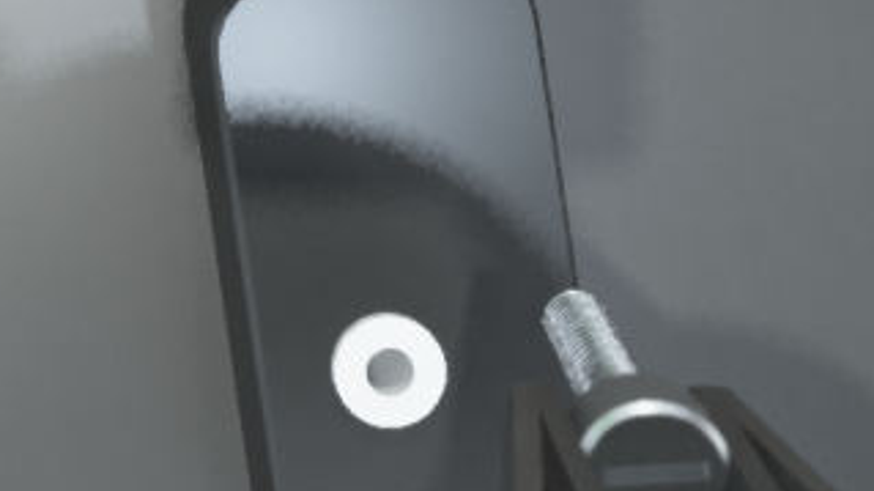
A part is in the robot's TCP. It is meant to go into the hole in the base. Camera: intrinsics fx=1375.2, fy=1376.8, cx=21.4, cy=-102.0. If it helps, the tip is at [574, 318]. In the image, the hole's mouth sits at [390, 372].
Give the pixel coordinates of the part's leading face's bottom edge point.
[573, 346]
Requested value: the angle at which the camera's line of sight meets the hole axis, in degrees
22
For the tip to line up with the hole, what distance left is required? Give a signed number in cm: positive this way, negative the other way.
0.79
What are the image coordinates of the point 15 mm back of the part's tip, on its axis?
[615, 396]
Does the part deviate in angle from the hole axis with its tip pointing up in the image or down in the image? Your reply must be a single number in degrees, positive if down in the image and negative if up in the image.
-9
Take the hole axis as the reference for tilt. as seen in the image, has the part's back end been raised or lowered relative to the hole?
it's been lowered.
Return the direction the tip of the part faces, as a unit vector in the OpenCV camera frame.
[0.16, -0.15, 0.98]
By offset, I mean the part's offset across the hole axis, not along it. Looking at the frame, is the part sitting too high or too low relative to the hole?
Too high
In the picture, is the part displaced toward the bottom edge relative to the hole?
No
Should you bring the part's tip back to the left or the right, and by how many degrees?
The left, 7°
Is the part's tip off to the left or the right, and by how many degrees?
The right, 7°
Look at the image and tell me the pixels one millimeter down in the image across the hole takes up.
7.9
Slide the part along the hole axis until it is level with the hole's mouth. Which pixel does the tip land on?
[452, 218]
